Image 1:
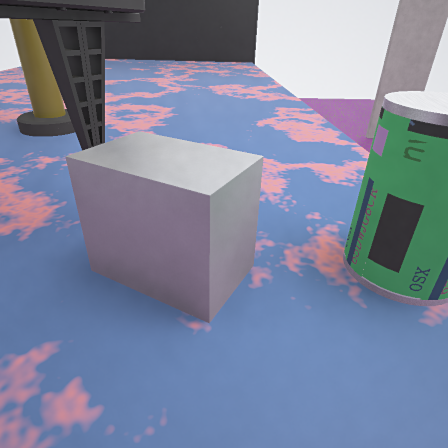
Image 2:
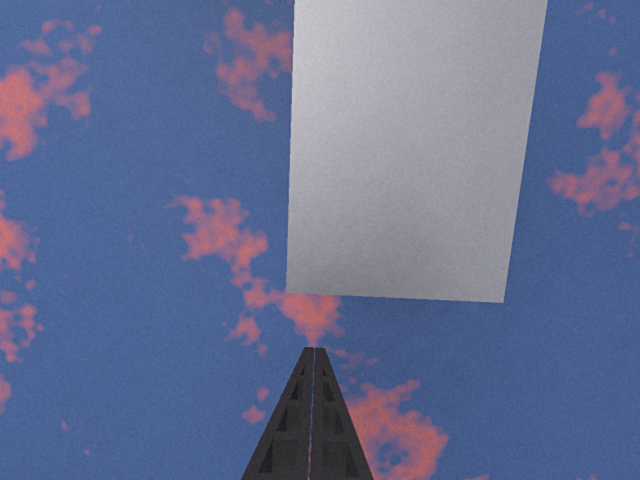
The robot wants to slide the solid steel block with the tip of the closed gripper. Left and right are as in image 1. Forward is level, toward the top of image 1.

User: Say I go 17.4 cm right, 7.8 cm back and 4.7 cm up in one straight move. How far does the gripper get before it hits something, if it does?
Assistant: About 3.6 cm
